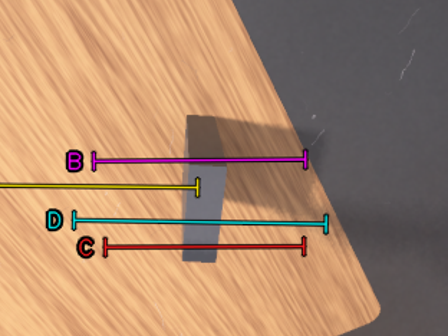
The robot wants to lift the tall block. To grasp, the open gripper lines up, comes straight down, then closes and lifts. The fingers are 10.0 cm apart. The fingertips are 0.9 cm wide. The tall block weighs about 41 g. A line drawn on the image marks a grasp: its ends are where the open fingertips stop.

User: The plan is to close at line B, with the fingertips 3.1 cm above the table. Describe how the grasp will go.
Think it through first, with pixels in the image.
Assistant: Open fingertips: (93, 161) and (305, 159)
Way in: clear.
The fingers overlap it by 4.0 cm from their tips.
Width at the pads: 1.4 cm
Once gripped, the pads press on it head-on.
Weight: about 41 g
Center of mass: (199, 181), 0.9 cm horizontally from the middle of where it's gripped
The pads can hold that.
Answer: It's held firmly, and lifts cleanly.
